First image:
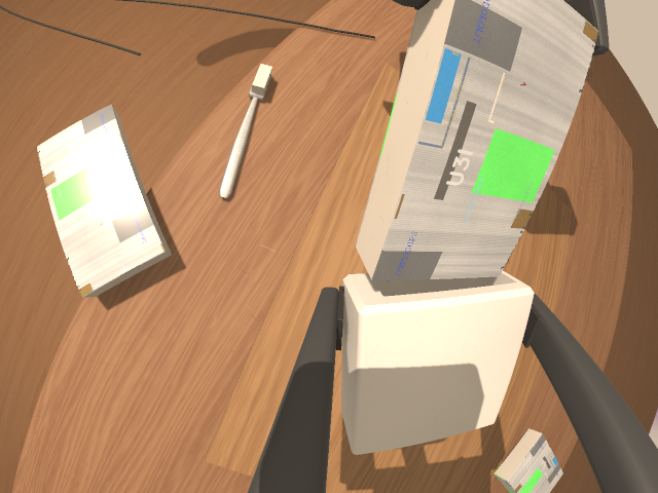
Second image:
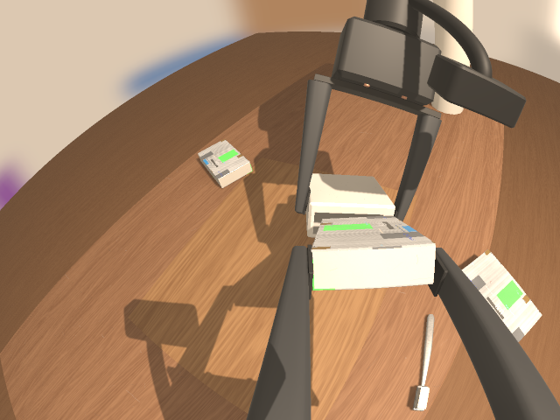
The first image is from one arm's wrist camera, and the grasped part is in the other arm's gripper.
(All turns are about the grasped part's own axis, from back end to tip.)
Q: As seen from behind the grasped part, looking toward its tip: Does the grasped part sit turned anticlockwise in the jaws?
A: Yes

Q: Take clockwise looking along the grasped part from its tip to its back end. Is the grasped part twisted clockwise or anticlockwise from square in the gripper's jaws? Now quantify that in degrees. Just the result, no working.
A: 6° clockwise

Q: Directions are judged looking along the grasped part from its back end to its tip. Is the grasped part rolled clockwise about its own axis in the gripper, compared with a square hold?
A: No

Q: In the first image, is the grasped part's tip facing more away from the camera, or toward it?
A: Away
